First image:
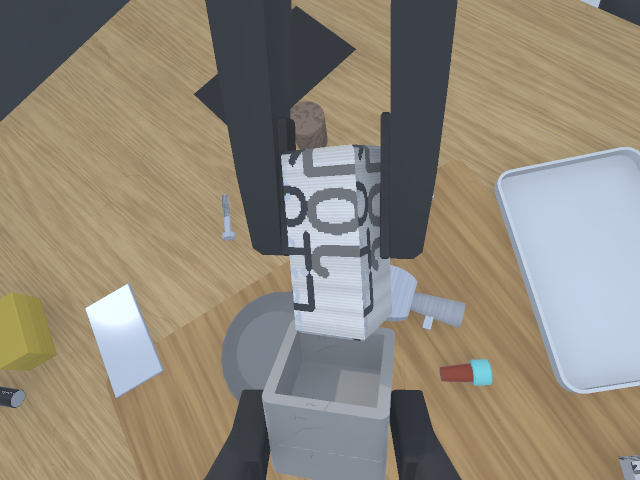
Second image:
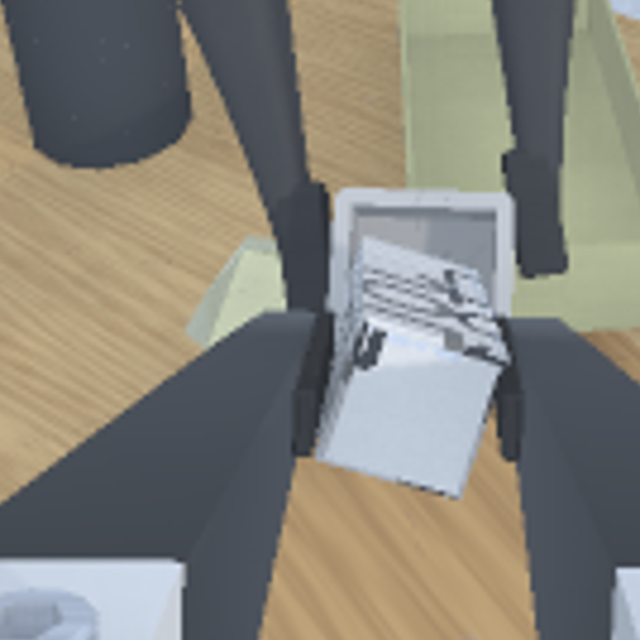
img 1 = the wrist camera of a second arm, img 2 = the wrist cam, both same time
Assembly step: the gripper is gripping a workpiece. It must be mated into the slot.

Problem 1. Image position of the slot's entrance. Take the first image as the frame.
(333, 361)

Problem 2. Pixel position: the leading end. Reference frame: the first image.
(345, 324)

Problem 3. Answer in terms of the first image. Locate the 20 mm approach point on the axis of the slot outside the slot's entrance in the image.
(331, 288)

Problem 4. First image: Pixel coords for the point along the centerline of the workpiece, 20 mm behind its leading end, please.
(339, 234)

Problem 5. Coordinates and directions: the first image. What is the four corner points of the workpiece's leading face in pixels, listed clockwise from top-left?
(301, 332), (331, 311), (388, 317), (363, 341)

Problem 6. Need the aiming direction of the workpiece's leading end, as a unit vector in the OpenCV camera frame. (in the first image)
[0.07, 0.98, 0.16]

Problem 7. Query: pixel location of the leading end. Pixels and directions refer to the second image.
(401, 307)

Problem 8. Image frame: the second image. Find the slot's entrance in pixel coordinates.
(421, 281)

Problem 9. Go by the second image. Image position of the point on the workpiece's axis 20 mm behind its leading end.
(406, 355)

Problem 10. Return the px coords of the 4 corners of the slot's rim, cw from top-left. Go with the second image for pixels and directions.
(351, 204), (497, 209), (492, 360), (342, 356)

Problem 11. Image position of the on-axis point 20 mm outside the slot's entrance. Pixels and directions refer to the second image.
(414, 267)

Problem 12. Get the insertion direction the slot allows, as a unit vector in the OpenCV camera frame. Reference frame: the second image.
[-0.03, 0.26, 0.97]

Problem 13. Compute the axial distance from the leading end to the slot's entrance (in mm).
7.4 mm

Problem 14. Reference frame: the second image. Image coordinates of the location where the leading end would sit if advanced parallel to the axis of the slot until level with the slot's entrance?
(404, 311)

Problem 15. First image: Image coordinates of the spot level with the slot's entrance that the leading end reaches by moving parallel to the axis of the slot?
(346, 349)

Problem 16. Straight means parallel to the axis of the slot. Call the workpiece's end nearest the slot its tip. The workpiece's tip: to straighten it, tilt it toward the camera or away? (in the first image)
Away, by 20°.

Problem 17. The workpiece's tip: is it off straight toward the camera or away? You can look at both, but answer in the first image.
Toward, by 20°.

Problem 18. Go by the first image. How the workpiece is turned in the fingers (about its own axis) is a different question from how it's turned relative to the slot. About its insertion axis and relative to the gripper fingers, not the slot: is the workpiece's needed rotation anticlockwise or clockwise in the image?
anticlockwise

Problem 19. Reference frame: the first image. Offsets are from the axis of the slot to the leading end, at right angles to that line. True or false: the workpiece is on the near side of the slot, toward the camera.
False

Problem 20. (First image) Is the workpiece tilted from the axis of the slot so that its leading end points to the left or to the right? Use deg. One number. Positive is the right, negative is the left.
2

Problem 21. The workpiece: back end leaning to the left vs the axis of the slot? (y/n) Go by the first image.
Yes

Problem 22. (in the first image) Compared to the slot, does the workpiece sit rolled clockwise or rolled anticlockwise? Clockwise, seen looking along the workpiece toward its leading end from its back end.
Clockwise

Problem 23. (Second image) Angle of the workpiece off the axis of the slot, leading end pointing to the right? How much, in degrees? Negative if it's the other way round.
-5
